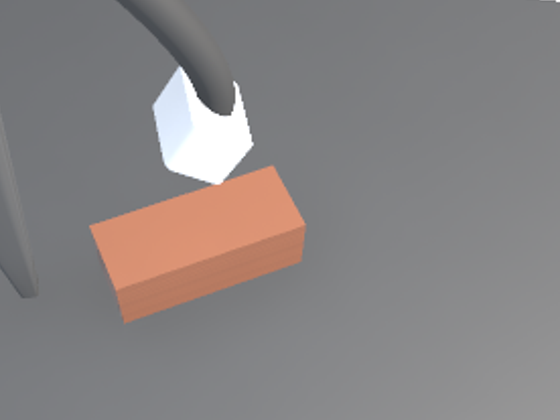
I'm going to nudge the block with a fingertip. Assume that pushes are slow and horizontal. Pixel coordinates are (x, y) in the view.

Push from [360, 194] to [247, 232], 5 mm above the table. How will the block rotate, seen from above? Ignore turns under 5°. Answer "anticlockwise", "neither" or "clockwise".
neither
